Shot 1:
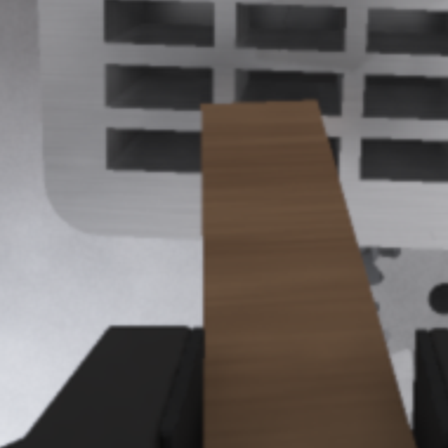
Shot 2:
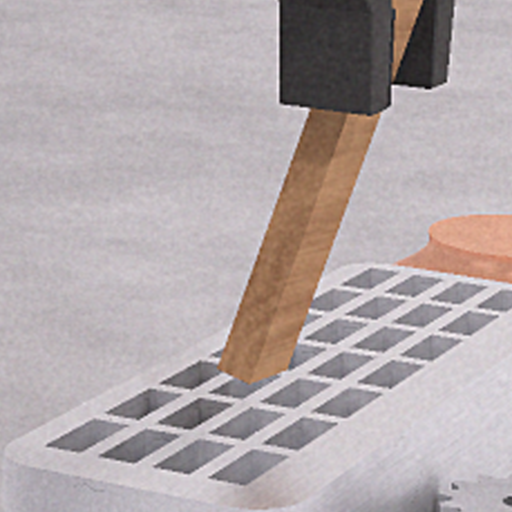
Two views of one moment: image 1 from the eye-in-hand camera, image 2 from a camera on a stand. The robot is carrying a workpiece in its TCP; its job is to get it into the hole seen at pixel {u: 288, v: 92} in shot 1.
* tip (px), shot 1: [259, 121]
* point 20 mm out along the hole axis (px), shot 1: [284, 118]
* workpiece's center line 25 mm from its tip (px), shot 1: [272, 215]
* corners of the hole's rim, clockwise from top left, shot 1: [234, 68], [343, 72], [341, 116], [233, 112]
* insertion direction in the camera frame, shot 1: [0.01, -0.21, 0.98]
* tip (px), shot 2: [252, 370]
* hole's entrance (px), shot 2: [247, 423]
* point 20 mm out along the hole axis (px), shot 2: [251, 319]
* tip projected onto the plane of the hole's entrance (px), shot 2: [249, 431]
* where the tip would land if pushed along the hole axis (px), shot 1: [263, 106]
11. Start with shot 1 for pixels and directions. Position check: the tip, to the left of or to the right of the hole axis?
left
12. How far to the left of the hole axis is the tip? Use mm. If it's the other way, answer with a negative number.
+4.1
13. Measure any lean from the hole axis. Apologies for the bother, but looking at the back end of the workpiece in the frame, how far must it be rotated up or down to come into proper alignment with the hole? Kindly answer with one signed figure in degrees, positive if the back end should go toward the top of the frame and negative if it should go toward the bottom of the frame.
+15.6°
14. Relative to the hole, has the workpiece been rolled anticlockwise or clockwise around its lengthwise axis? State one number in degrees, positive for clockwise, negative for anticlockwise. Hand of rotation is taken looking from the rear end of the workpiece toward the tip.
-1.7
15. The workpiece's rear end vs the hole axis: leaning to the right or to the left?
right
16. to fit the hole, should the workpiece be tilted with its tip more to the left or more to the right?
right
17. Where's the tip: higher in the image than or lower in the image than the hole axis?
lower
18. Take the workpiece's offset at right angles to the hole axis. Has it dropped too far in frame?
Yes
